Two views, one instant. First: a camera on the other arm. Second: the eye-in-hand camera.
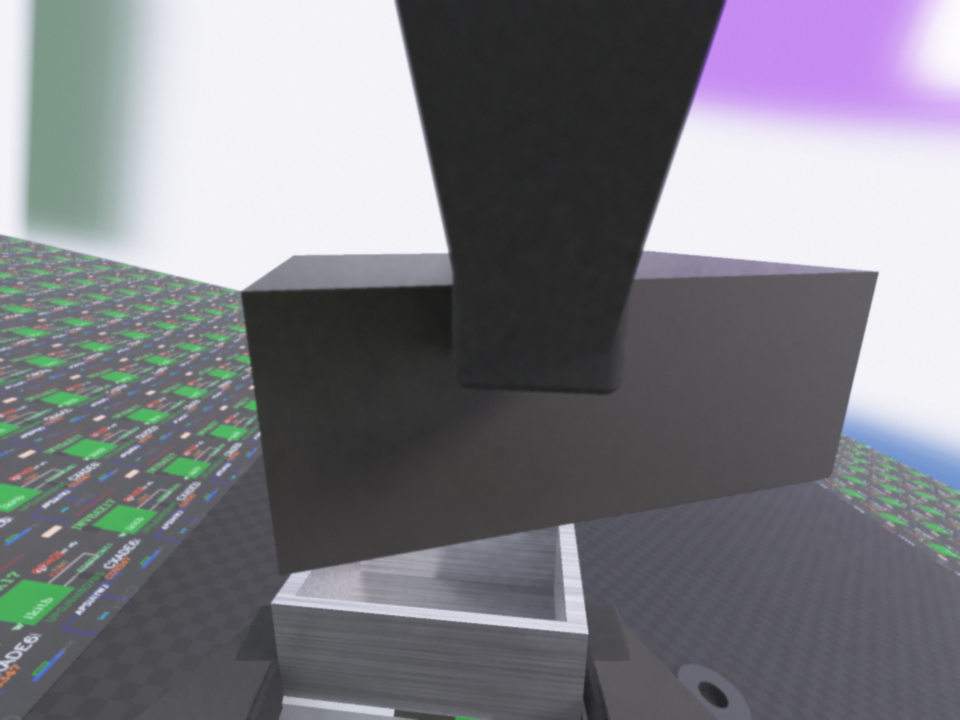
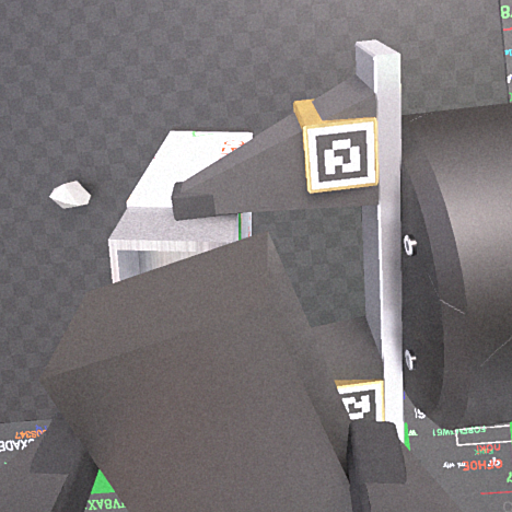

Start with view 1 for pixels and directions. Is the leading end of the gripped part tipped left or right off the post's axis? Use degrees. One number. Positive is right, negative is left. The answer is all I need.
0

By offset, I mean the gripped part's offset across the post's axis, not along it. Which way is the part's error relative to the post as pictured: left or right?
Right

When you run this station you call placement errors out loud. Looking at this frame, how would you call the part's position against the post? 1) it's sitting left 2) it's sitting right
2

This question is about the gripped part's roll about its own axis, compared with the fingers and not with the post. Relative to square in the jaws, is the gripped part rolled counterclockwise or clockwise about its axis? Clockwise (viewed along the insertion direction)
counterclockwise

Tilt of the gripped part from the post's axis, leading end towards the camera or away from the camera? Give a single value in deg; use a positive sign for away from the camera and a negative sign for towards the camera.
1

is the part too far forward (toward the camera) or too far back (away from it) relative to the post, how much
too far forward, 18.4 mm

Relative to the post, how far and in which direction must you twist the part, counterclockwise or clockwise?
Twist it 22° clockwise.
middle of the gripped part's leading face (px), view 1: [527, 436]
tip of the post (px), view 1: [443, 551]
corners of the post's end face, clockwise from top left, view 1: [346, 496], [571, 512], [588, 633], [270, 603]
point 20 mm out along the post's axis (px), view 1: [441, 443]
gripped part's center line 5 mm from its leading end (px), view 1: [528, 396]
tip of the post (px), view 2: [174, 321]
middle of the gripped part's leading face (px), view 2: [232, 369]
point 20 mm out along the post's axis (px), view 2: [156, 383]
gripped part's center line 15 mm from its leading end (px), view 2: [225, 441]
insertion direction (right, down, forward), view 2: [0.02, -0.33, 0.94]
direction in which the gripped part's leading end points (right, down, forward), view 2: [0.00, -0.34, 0.94]
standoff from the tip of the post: 29.6 mm
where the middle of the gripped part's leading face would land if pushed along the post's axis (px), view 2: [242, 276]
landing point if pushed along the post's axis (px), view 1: [519, 641]

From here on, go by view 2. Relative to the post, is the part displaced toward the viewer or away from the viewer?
Toward the viewer
